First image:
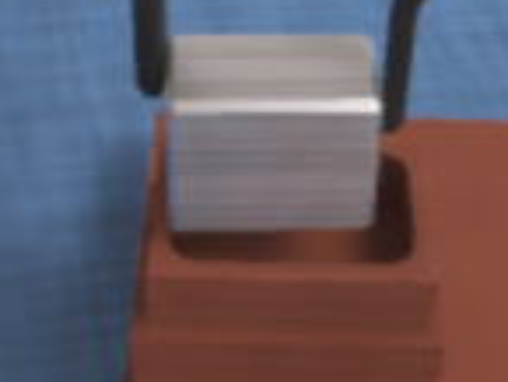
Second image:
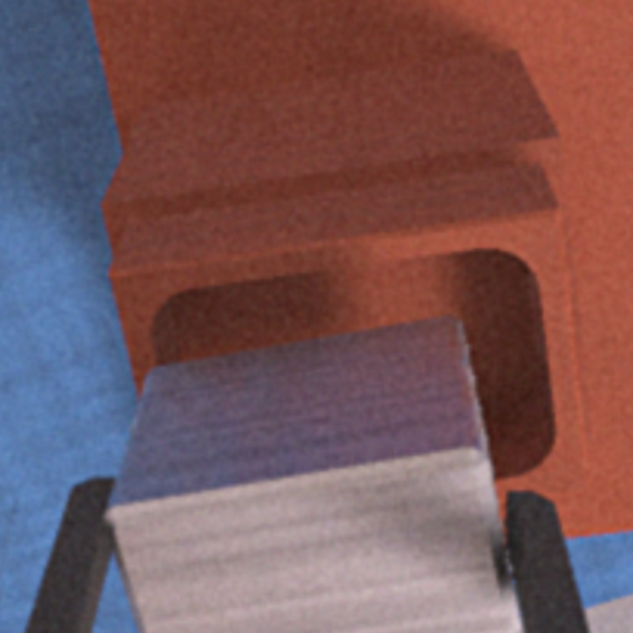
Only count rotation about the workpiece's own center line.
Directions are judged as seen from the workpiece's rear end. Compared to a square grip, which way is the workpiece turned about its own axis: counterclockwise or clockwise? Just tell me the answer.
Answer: counterclockwise
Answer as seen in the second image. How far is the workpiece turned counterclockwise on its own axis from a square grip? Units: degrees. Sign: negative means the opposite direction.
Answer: 14
